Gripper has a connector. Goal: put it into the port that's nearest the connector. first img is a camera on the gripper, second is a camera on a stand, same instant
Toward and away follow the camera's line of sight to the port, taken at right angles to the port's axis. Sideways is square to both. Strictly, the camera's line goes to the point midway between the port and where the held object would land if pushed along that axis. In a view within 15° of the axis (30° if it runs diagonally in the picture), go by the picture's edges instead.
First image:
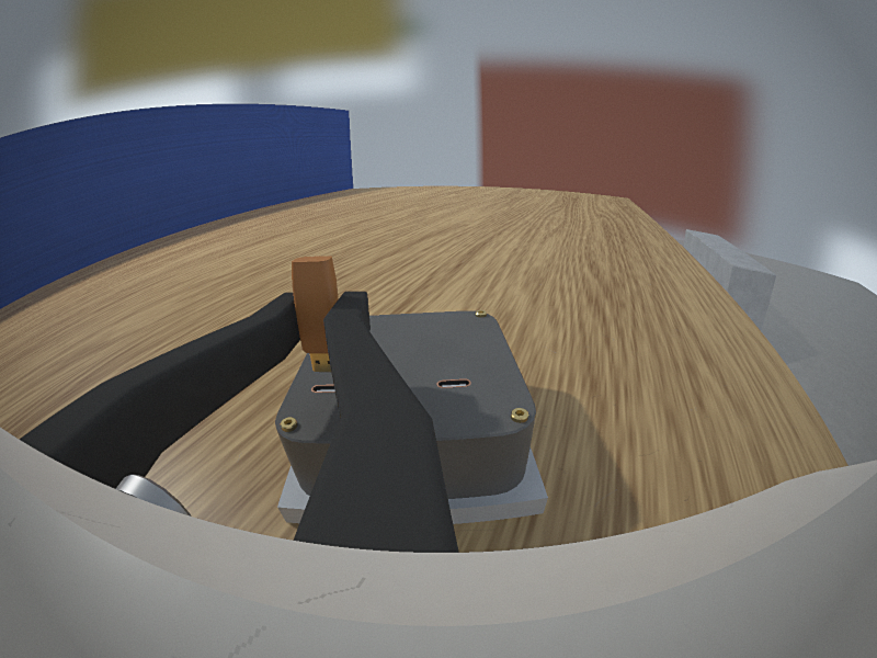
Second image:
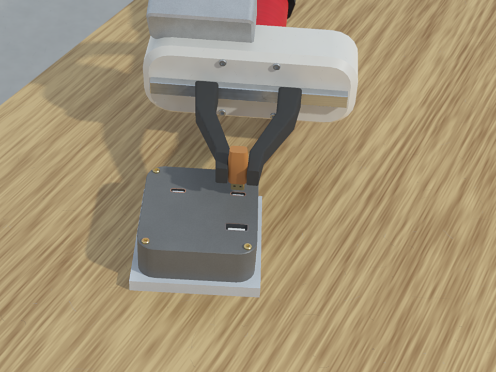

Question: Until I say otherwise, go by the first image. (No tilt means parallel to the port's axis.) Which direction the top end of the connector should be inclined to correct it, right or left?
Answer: It should be inclined to the left.
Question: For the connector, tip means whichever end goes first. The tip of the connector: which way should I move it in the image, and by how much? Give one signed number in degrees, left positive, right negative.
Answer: -2.5°
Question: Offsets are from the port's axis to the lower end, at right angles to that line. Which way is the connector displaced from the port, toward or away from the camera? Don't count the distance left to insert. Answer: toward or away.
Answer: away
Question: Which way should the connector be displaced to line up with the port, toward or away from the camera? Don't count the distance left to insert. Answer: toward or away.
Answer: toward
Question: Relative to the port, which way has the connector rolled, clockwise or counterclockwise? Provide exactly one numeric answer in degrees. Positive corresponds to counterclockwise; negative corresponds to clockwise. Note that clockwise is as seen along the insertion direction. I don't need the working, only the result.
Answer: -3.4
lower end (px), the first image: (326, 370)
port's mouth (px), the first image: (327, 388)
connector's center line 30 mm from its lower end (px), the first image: (312, 265)
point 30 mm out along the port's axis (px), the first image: (306, 289)
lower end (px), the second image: (237, 188)
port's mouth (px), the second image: (238, 193)
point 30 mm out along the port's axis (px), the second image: (240, 155)
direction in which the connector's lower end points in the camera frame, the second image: [-0.03, 0.72, 0.70]
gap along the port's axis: 5.3 mm
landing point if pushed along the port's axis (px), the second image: (237, 195)
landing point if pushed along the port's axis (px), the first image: (330, 385)
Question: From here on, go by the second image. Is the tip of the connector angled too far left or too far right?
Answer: Too far right
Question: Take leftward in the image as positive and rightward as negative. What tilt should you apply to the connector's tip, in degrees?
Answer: 1.7°
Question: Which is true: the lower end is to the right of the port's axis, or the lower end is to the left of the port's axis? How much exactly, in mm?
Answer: left, 0.6 mm
